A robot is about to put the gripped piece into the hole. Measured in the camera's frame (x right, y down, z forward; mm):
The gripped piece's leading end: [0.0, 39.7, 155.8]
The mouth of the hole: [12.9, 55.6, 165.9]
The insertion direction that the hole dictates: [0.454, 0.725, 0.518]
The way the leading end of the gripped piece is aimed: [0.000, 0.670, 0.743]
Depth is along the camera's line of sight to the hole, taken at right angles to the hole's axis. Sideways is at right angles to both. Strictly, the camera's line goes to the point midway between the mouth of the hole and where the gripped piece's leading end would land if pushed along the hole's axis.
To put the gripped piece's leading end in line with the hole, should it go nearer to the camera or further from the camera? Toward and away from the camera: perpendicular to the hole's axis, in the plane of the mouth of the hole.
Nearer

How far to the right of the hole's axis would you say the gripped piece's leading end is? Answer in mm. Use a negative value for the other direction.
-2.1

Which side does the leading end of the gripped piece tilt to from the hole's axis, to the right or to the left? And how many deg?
17° left

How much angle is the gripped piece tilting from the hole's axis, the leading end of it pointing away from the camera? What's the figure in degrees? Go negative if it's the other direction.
24
